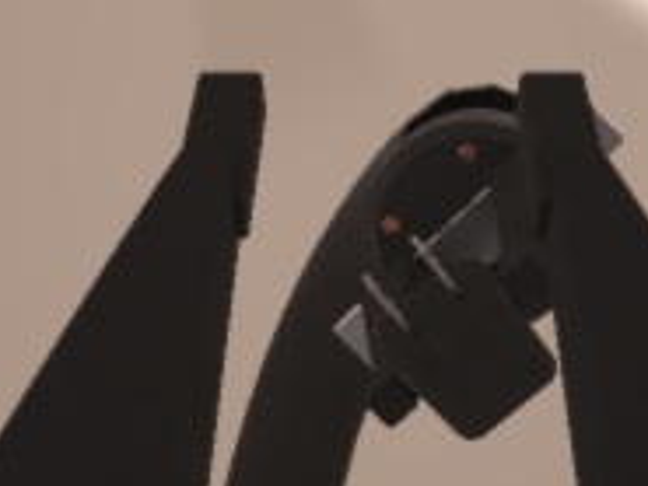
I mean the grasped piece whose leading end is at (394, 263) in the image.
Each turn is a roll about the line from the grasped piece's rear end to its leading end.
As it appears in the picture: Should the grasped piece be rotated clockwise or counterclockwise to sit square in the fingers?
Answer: clockwise

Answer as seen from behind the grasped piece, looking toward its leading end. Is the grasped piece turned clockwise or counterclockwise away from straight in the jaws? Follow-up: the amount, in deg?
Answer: clockwise, 7.6 deg

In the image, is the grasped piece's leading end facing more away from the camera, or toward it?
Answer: toward

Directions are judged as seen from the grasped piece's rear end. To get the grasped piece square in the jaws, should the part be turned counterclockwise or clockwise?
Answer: counterclockwise

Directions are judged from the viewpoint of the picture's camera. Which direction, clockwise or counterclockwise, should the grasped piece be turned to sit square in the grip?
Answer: clockwise
